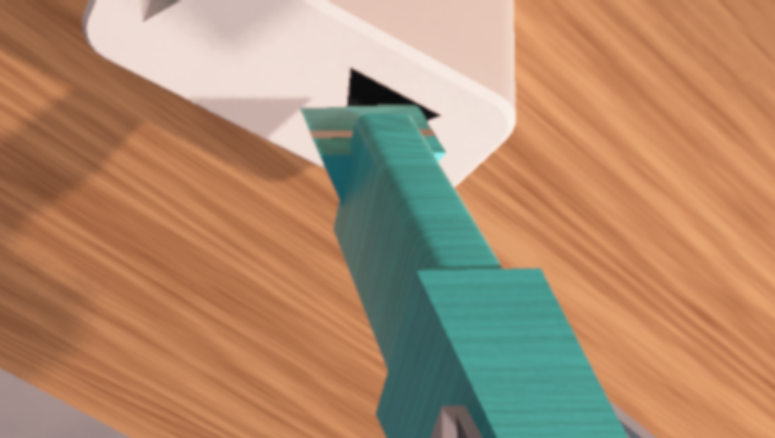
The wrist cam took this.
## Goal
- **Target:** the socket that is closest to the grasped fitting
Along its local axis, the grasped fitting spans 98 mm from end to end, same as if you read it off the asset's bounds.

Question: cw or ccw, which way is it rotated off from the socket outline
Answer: ccw

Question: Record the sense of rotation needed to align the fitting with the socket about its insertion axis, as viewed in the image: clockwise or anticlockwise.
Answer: clockwise

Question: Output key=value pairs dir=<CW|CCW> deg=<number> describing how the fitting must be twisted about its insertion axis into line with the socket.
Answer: dir=CW deg=23

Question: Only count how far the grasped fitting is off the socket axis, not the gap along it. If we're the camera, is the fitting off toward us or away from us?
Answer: toward us

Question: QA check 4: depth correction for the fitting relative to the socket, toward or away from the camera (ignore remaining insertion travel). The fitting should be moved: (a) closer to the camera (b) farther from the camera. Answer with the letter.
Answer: b

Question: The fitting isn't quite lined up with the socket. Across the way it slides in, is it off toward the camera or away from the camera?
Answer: toward

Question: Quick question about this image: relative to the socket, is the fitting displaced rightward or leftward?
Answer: It's displaced leftward.

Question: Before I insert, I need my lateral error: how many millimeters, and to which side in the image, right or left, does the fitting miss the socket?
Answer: 4.5 mm, left

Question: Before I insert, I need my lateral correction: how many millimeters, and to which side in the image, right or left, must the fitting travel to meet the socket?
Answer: 4.5 mm, right

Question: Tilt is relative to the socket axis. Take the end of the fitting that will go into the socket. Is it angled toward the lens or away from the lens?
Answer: Away from the lens

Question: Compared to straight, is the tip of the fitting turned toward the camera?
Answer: No

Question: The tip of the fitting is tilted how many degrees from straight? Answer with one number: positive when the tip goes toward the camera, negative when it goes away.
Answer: -12°

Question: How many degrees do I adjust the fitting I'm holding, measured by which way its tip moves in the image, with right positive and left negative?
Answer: 16°
